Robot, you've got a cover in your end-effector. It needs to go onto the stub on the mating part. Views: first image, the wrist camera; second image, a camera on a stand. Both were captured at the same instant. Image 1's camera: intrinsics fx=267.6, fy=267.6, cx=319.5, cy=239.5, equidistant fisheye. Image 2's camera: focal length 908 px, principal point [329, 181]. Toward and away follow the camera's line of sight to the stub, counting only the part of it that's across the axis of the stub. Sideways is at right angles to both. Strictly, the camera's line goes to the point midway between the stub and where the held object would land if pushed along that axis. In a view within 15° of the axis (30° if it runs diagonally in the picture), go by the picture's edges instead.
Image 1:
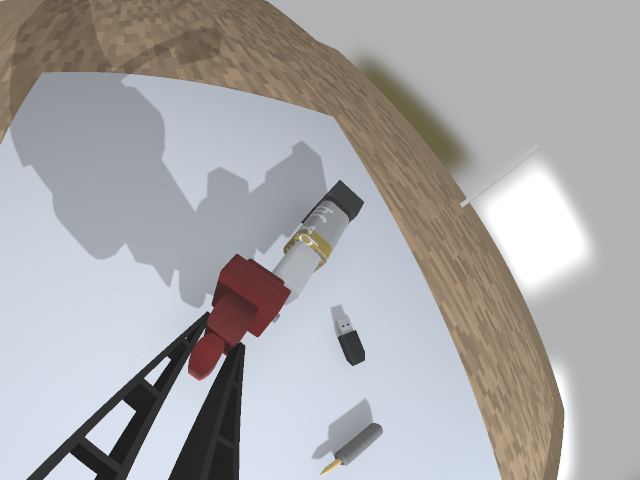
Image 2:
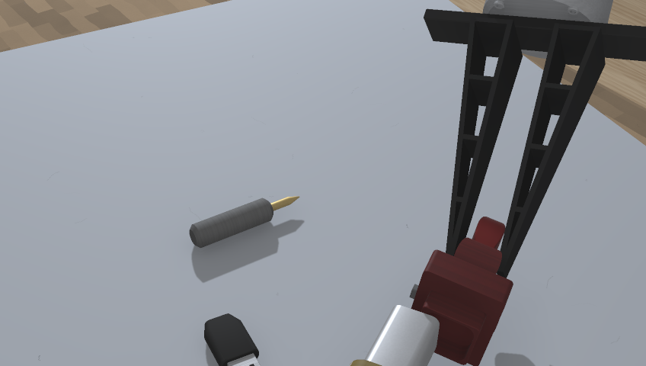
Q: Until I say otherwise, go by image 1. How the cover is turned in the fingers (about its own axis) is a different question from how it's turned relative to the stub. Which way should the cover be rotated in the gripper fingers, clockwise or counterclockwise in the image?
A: Clockwise

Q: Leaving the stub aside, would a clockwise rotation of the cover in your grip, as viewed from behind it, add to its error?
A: No

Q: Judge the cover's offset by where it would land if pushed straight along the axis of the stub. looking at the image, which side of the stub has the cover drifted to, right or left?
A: left

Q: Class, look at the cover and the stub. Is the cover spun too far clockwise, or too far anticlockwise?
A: anticlockwise

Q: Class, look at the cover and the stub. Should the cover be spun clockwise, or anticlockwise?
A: clockwise

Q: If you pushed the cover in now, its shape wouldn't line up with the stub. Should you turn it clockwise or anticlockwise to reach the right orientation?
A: Turn it clockwise.
